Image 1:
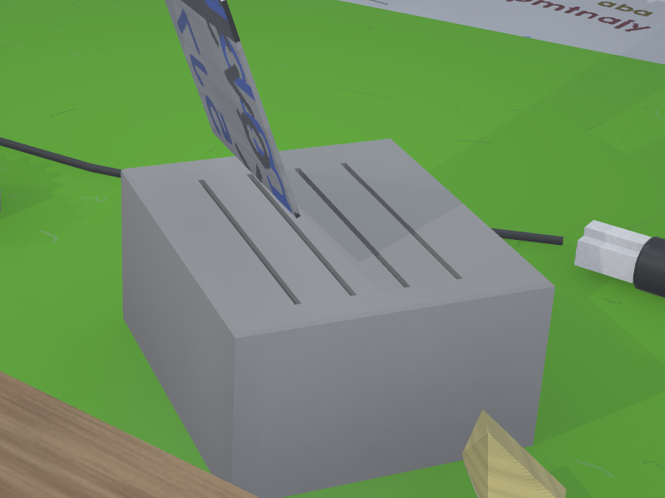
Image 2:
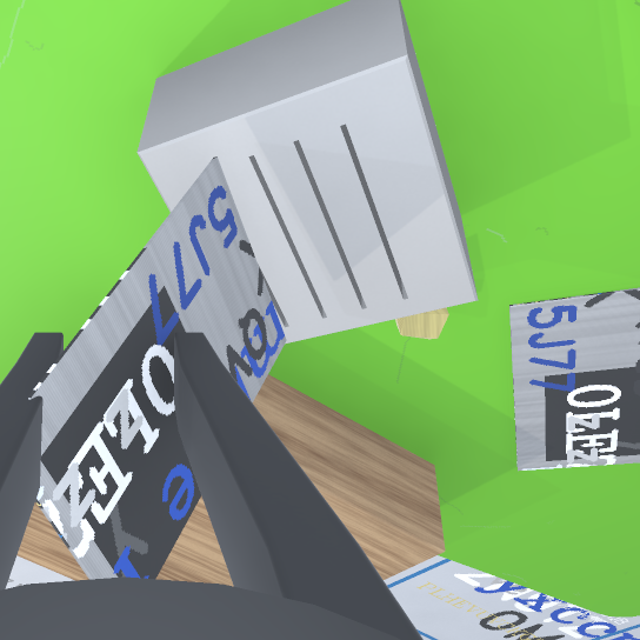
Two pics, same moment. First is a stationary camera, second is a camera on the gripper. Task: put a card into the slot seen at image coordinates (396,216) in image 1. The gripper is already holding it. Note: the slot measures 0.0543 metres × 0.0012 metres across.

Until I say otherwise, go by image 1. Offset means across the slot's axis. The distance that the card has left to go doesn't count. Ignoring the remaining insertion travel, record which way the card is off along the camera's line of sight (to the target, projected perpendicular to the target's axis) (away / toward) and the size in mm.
Toward, 5 mm
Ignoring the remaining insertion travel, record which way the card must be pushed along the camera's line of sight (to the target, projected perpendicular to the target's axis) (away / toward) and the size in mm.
Away, 5 mm
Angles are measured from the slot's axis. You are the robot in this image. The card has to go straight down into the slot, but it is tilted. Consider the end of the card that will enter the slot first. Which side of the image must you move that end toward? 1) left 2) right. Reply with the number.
1
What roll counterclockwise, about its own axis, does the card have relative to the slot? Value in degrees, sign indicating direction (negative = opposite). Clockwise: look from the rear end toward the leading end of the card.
-2.0
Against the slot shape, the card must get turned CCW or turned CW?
CCW
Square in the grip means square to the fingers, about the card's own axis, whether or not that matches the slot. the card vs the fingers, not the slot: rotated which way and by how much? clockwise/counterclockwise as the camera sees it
counterclockwise, 26.8°
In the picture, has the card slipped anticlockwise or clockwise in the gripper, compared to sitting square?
anticlockwise
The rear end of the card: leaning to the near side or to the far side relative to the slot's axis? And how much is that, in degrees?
Near side, 1.1 degrees
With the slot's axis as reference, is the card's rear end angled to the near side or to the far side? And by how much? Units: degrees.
Near side, 1.1 degrees
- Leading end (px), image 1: [253, 172]
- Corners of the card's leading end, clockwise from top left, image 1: [215, 135], [219, 134], [298, 214], [293, 216]
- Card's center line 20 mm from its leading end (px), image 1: [220, 77]
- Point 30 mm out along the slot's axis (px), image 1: [408, 73]
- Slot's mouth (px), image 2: [377, 219]
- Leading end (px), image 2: [253, 254]
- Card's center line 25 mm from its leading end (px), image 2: [209, 323]
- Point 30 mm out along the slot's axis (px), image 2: [384, 306]
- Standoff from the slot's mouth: 10 mm
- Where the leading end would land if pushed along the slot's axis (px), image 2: [255, 229]
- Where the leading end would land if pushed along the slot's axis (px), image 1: [252, 218]
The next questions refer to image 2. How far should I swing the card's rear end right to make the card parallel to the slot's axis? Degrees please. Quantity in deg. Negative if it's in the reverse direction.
+19.6
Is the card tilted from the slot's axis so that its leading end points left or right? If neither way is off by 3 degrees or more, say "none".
Right
